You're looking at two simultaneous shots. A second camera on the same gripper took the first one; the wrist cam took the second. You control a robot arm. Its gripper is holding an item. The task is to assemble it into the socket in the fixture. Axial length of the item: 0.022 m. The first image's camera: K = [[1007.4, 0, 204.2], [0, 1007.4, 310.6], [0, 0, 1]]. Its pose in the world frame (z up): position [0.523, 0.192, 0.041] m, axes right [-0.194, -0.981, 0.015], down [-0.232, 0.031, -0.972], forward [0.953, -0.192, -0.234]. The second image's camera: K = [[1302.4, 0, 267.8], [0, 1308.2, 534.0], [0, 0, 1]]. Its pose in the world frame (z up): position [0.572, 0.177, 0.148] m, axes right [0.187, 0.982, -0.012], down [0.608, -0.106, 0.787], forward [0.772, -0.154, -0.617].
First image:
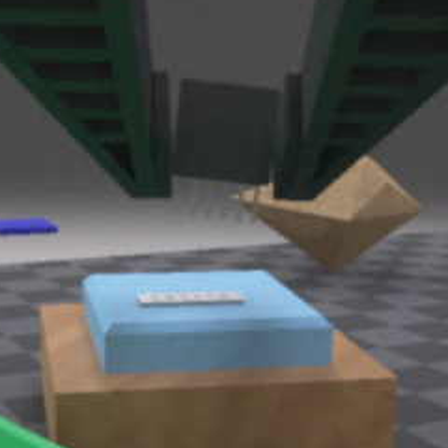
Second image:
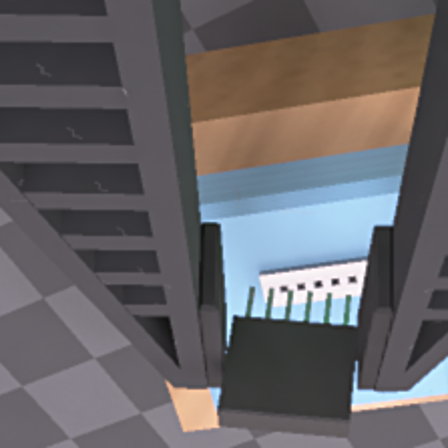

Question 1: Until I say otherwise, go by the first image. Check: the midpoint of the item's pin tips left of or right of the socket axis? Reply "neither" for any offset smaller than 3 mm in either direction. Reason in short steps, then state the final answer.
Leading end at (215, 218), socket at (190, 296)
Gap along the axis ≈ 16.3 mm
Pushed straight in, it lands at (213, 313)
Its miss has a component of 23.7 px right
Scale that way ≈ 5.67 px/mm
Offset = 23.7 / 5.67 = 4.2 mm
So: Right
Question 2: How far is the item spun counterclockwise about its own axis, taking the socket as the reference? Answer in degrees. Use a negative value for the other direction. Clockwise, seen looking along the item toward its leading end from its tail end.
-11
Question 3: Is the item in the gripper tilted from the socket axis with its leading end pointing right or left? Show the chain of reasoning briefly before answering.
Leading end at (215, 218)
20 mm back along its center line: (229, 96)
If it were straight, that would be at (217, 95)
The difference has a component of 12.0 px right
At about 6.15 px/mm, that's 12.0 / 6.15 = 2.0 mm
Its tail end leans asin(2.0 / 20) = 6° that way, so its leading end points left
So: Left
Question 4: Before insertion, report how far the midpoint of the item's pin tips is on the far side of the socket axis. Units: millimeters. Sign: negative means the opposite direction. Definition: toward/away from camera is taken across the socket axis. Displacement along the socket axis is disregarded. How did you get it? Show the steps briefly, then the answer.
The first image: leading end at (215, 218), socket at (190, 296)
The second image: leading end at (300, 292), socket at (326, 283)
Let g be the gap along the axis, d the offset away from the first image's camera, and s the offset to the right in the first image
s ≈ 4.2 mm
In the first image it looks 13.1 mm out along the axis: 0.98 g + 0.22 d = 13.1
In the second image it looks 1.0 mm out along the axis: 0.66 g + 0.75 d - 0.05 s = 1.0
Solving: g = 16.2 mm, d = -12.6 mm
So: -12.6
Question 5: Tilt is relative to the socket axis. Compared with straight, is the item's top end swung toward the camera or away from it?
The top end is swung away from the camera.
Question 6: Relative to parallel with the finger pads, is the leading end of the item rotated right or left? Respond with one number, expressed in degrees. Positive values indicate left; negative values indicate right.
6
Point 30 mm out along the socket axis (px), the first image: (192, 130)
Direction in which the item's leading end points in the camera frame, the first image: [-0.11, 0.98, 0.15]
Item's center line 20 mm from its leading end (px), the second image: (284, 411)
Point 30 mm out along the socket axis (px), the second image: (329, 435)
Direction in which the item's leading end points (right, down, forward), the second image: [0.11, -0.83, 0.55]
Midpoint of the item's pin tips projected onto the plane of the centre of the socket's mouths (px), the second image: (300, 213)
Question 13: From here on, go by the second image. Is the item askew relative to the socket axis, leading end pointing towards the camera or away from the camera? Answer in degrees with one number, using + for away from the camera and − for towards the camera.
-4
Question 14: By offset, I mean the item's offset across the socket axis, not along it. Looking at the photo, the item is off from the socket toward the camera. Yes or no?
Yes
